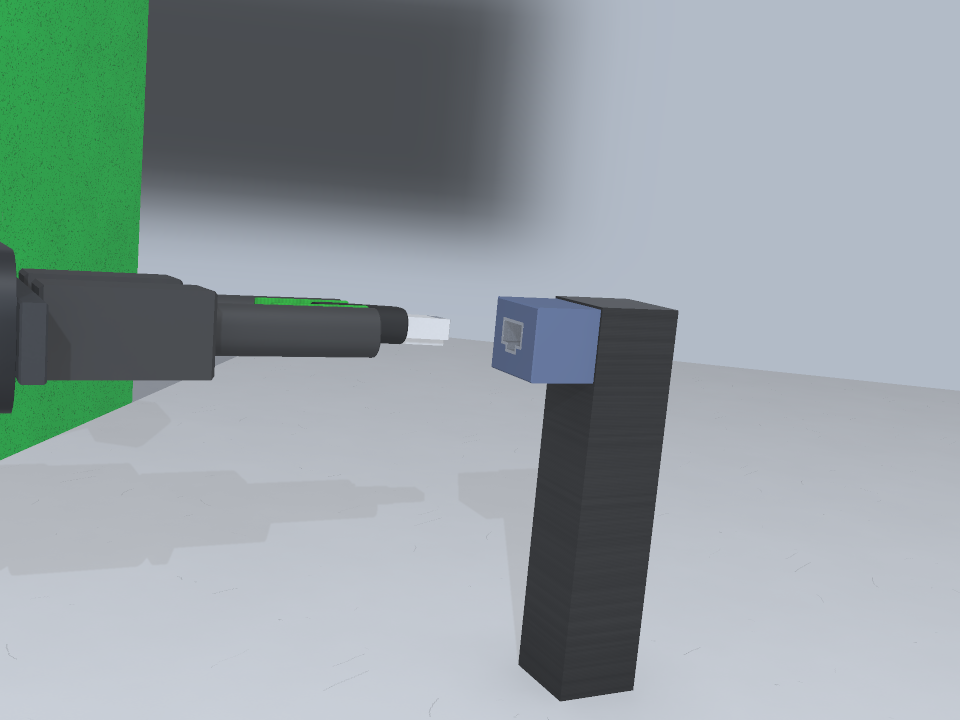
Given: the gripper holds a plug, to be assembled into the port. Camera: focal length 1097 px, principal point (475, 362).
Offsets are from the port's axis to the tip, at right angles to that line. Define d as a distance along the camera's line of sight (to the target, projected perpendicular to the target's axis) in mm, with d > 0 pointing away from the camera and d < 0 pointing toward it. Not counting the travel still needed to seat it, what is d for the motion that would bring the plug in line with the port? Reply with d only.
1.2
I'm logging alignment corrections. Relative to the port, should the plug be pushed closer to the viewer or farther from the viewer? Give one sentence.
It should be pushed farther from the viewer.
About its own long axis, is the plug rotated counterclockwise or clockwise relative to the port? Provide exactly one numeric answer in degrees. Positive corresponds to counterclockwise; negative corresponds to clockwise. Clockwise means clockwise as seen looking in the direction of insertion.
2
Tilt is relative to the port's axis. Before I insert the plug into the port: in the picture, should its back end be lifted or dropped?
Dropped
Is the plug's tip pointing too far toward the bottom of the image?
Yes
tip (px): (442, 327)
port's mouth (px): (512, 333)
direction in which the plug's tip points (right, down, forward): [0.89, 0.04, 0.46]
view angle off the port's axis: 61 deg
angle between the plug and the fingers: 2 deg
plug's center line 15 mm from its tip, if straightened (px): (399, 326)
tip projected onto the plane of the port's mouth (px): (514, 329)
